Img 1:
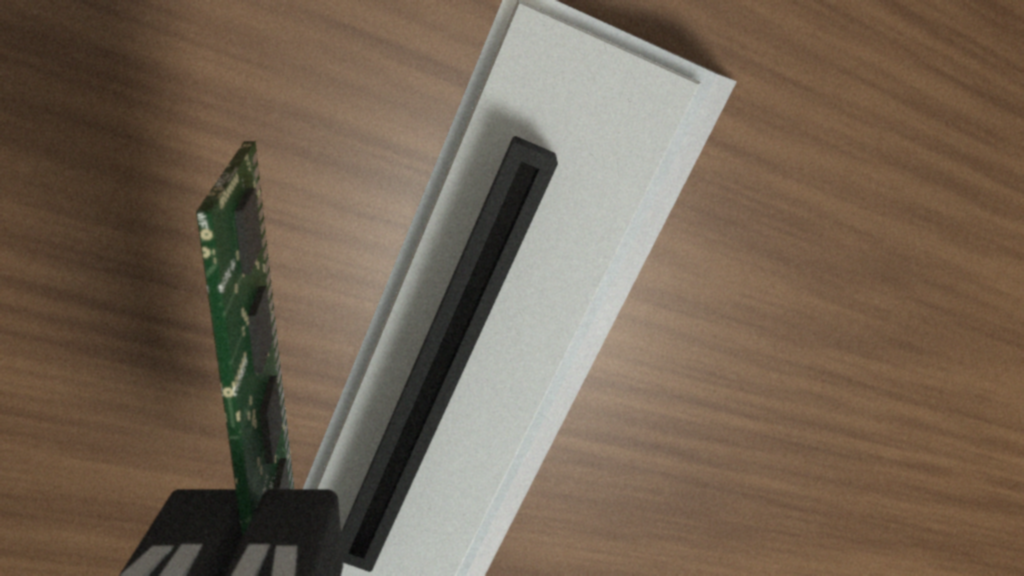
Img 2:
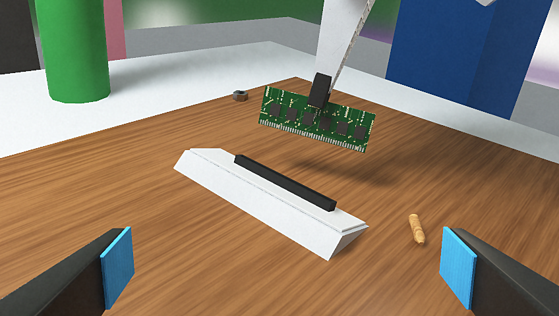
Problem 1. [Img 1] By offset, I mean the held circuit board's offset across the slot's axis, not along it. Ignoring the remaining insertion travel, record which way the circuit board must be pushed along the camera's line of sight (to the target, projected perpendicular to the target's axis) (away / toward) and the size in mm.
Away, 0.7 mm
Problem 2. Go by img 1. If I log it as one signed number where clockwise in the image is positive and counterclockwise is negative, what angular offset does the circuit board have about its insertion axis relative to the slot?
-23°
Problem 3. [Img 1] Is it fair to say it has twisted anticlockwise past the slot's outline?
Yes
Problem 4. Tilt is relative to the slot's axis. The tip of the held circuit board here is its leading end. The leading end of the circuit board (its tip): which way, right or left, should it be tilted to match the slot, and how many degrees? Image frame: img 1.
Right, 7°
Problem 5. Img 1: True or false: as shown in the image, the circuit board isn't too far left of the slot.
False
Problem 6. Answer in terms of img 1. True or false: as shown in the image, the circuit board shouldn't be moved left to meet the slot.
True
